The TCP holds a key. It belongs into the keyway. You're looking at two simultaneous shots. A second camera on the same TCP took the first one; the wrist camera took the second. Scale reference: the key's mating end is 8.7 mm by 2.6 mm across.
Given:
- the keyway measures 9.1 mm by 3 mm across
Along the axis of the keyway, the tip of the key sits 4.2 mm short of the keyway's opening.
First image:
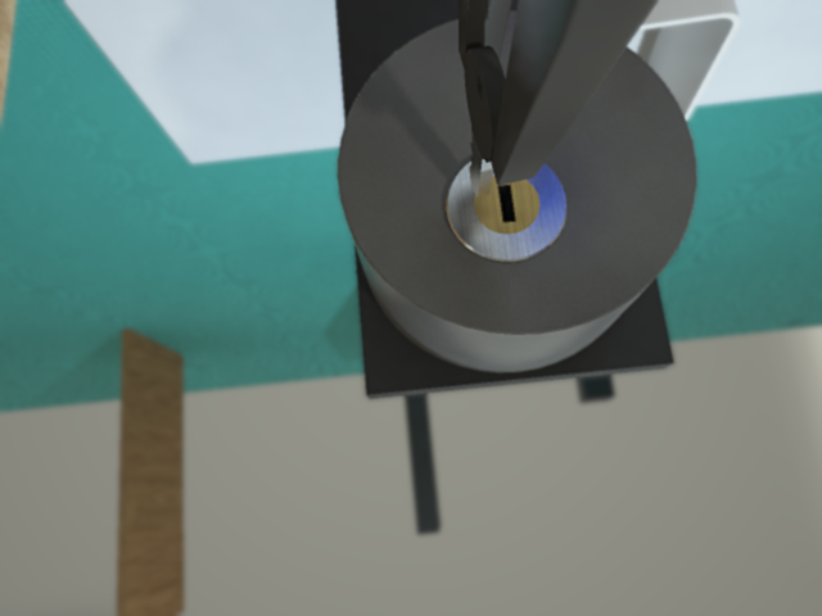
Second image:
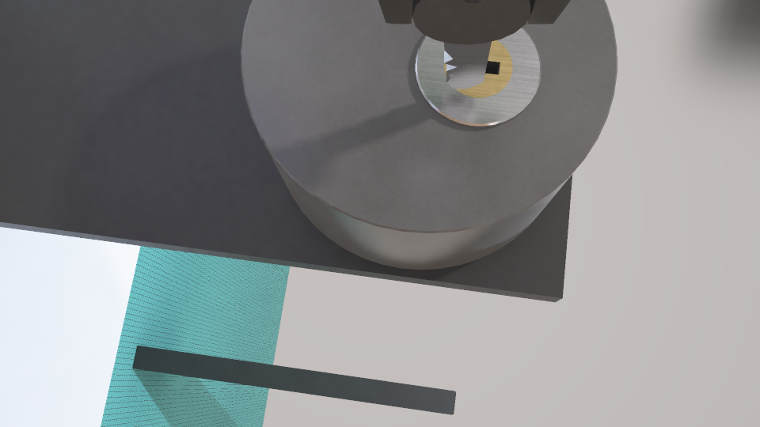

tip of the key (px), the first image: (477, 184)
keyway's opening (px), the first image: (506, 203)
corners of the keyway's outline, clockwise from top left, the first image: (497, 185), (510, 184), (516, 221), (502, 223)
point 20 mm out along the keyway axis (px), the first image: (515, 161)
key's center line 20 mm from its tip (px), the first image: (483, 134)
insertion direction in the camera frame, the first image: [0.05, 0.27, 0.96]
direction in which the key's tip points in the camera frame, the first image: [0.04, 0.30, 0.95]
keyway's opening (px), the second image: (478, 66)
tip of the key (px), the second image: (460, 83)
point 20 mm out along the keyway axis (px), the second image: (490, 19)
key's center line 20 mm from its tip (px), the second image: (467, 34)
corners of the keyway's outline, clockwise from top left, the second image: (458, 57), (500, 62), (498, 75), (456, 69)
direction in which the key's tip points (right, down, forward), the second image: [0.05, 0.26, 0.96]
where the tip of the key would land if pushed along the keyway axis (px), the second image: (459, 91)
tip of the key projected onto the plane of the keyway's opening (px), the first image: (476, 192)
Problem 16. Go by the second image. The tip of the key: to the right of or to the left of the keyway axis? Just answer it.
left
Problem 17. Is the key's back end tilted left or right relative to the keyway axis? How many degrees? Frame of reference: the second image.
2° left
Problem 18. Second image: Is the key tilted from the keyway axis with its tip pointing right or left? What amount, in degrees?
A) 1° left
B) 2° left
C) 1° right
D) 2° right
D
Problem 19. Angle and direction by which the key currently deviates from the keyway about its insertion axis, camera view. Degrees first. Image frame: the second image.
7° counterclockwise
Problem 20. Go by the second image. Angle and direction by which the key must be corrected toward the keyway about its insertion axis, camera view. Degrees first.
7° clockwise
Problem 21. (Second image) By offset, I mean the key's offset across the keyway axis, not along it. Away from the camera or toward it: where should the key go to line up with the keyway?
Away from it
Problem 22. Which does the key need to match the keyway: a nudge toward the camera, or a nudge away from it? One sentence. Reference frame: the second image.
It needs a nudge away from the camera.
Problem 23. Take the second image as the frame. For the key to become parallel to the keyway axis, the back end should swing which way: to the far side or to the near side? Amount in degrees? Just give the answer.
1° to the near side
